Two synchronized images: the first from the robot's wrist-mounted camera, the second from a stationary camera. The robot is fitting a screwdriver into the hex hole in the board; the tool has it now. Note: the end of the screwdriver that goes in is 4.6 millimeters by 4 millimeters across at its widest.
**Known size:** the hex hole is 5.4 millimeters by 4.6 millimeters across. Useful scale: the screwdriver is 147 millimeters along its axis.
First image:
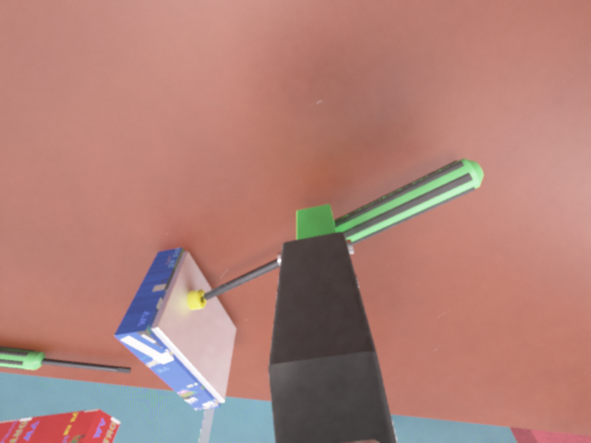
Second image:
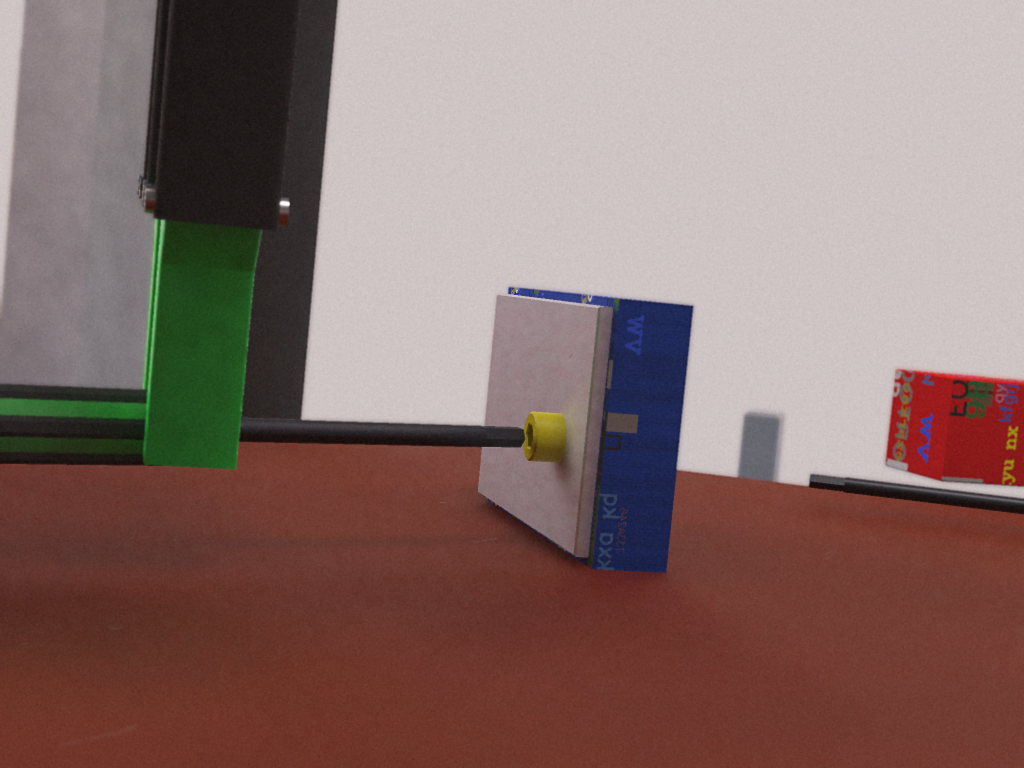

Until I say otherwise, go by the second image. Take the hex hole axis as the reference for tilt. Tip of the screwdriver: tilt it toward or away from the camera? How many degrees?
Toward, 19°

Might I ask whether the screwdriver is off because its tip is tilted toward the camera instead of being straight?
No

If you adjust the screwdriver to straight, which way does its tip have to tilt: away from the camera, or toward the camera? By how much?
Toward the camera, 19 degrees

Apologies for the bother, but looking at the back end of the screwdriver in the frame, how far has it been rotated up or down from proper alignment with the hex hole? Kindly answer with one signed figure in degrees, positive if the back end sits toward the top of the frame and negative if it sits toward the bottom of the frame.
-2°

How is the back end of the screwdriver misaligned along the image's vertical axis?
Tilted down

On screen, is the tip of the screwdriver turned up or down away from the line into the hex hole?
up
